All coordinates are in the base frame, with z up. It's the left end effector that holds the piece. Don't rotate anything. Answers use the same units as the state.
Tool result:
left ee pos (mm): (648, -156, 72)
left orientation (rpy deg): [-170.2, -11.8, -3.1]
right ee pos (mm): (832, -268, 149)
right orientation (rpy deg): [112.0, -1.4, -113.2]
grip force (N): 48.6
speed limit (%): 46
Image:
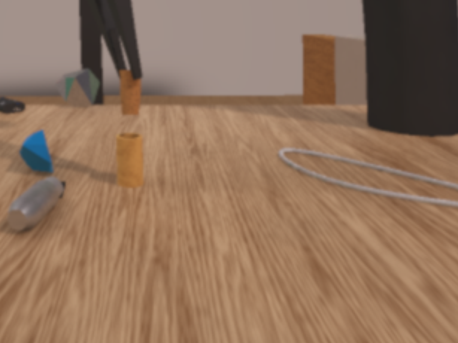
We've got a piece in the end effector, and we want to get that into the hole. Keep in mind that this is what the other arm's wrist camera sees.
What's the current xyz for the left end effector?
(648, -156, 72)
